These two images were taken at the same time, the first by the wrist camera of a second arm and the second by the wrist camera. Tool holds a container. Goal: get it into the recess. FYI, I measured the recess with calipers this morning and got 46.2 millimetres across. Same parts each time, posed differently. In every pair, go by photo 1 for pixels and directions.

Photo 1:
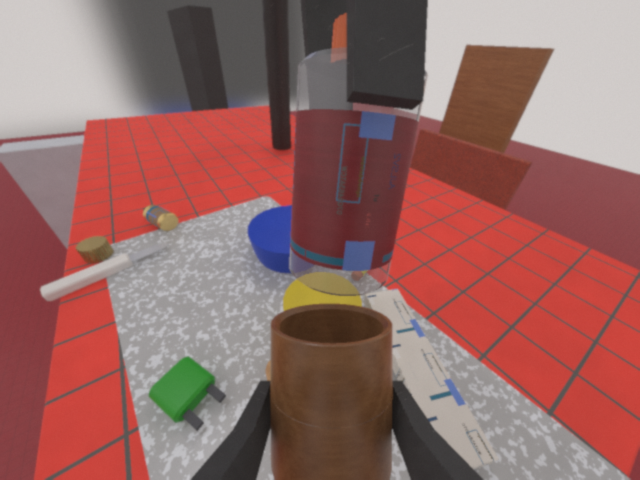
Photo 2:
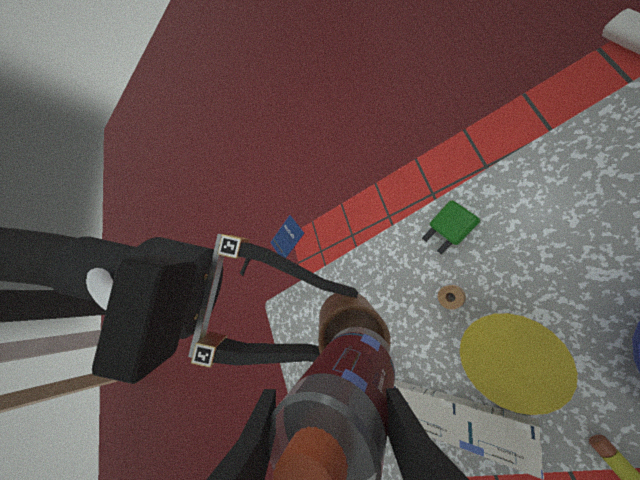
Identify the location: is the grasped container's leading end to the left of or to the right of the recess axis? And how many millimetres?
right, 3 mm
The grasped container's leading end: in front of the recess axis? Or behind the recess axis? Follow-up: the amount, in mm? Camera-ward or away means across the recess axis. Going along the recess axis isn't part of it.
behind, 2 mm
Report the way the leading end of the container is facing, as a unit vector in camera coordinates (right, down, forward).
[-0.08, 0.93, 0.34]
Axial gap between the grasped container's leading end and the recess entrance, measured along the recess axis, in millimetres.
22 mm

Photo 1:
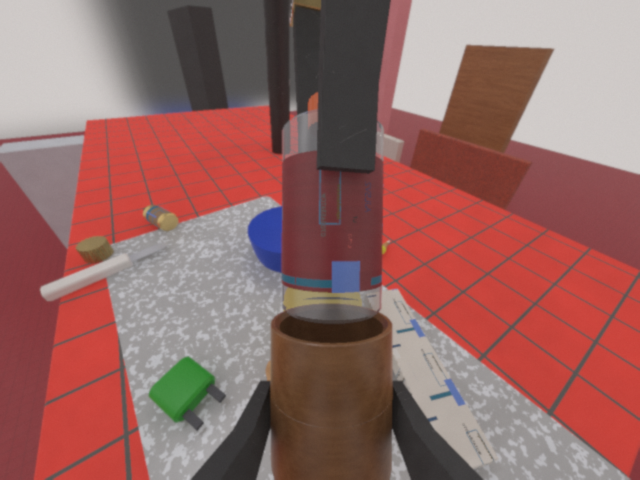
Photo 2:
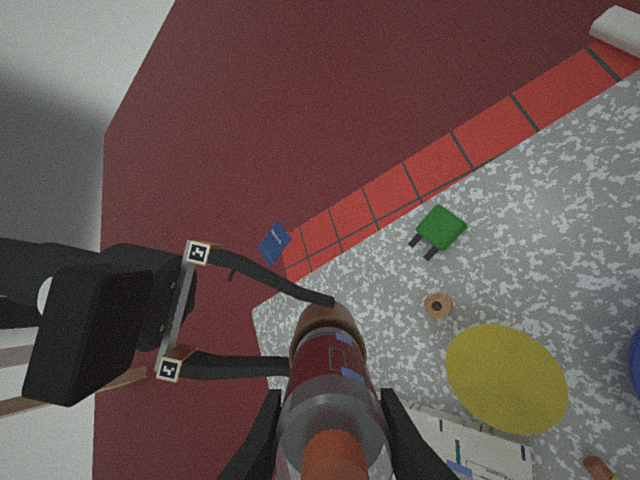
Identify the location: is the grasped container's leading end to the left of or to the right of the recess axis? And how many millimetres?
0 mm
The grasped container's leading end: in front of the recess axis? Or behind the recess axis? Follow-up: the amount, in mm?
0 mm
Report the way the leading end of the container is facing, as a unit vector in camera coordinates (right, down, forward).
[-0.01, 1.00, 0.01]
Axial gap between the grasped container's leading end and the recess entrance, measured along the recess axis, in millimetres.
5 mm

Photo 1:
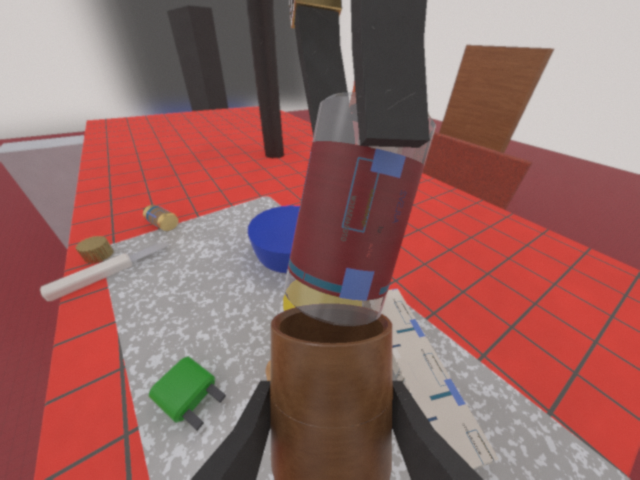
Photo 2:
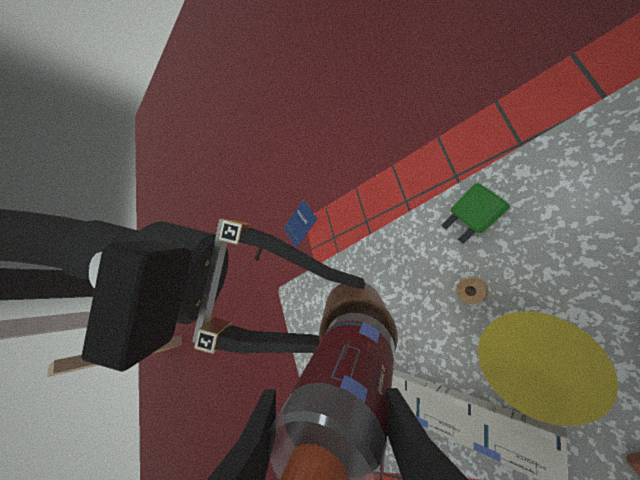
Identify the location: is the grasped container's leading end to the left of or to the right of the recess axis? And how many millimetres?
0 mm
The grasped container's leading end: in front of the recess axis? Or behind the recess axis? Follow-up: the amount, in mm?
behind, 1 mm
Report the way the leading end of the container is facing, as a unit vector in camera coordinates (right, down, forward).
[-0.21, 0.95, 0.21]
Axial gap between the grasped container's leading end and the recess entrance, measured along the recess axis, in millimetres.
9 mm

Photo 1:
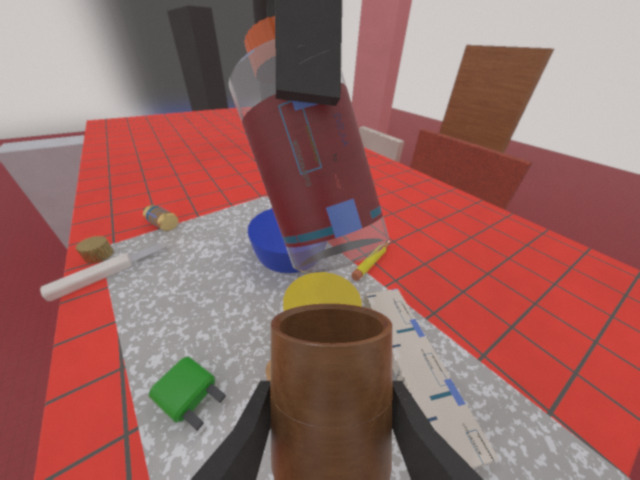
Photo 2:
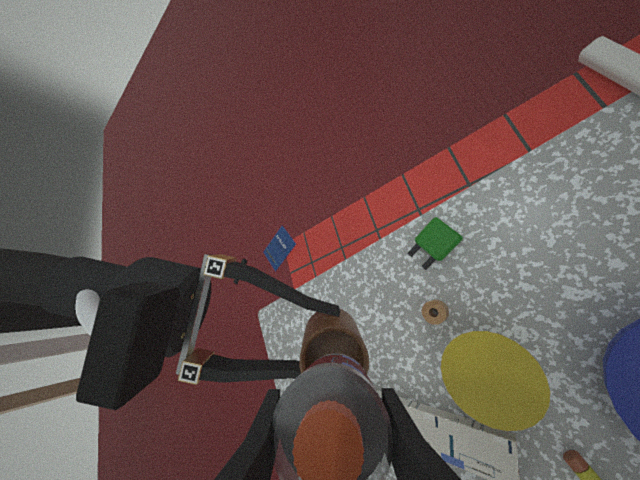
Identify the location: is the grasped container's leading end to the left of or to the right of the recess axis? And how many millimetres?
right, 5 mm
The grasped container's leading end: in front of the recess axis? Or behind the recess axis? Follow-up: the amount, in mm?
behind, 1 mm
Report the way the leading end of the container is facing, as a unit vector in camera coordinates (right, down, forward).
[0.31, 0.94, 0.17]
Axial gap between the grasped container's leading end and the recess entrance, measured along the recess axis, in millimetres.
30 mm

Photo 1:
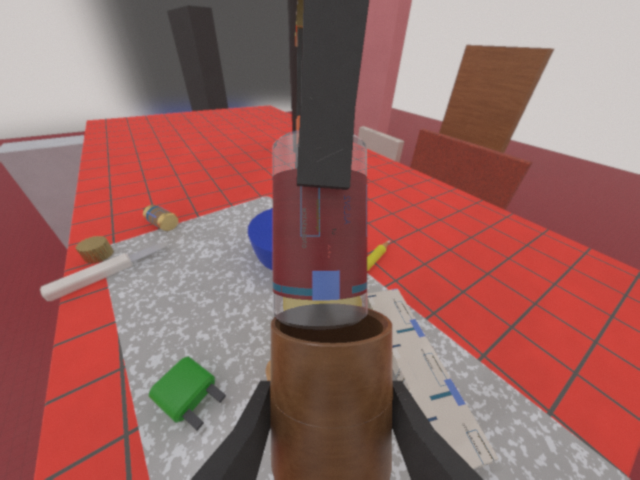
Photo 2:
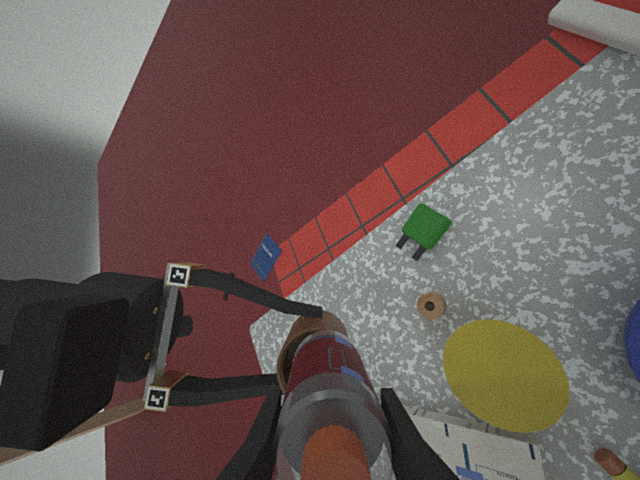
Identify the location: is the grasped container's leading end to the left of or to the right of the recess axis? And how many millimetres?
left, 5 mm
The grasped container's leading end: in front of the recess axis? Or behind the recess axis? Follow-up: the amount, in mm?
behind, 6 mm
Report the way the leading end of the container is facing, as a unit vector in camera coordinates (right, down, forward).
[0.00, 1.00, 0.00]
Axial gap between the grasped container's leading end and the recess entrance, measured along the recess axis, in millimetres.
0 mm
